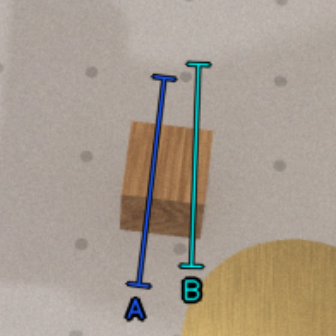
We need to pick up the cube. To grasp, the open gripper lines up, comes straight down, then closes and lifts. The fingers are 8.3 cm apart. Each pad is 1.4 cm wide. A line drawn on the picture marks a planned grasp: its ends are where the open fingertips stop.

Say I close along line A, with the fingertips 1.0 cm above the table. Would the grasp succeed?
Yes
